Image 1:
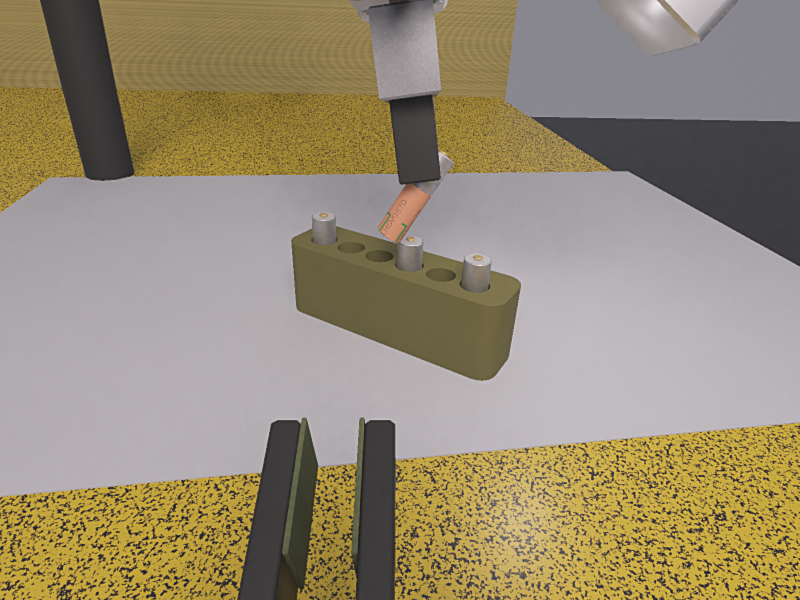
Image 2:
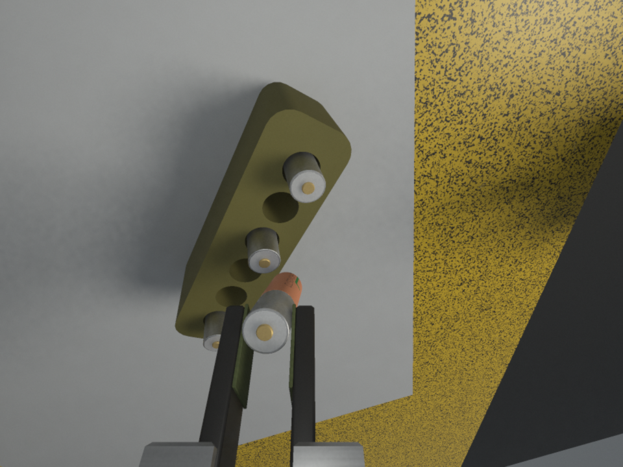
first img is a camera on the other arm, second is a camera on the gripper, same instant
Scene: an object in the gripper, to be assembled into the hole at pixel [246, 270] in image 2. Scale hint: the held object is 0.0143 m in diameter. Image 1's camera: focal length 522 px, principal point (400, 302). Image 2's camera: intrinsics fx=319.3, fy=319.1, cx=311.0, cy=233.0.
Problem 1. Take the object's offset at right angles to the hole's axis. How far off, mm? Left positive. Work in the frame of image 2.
-18.2 mm
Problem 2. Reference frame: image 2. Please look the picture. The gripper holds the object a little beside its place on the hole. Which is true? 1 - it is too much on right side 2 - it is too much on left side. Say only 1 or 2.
1
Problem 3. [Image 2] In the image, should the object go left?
Yes
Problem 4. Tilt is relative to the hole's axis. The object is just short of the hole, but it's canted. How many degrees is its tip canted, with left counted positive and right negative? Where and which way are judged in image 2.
-12°
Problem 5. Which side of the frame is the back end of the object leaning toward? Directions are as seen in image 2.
Left
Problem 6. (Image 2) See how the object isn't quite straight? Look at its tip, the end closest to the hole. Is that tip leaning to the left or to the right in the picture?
Right
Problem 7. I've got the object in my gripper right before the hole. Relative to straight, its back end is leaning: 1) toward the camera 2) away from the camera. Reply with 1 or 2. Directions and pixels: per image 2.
1
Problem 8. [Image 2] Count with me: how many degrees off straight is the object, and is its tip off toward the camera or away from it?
32 degrees, away from the camera.
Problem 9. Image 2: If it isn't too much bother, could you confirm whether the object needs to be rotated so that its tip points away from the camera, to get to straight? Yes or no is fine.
No
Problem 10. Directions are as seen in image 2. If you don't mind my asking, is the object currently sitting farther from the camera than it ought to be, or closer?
closer
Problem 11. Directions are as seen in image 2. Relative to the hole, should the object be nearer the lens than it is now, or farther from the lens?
Farther
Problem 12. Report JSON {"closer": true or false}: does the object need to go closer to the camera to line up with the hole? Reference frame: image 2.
{"closer": false}
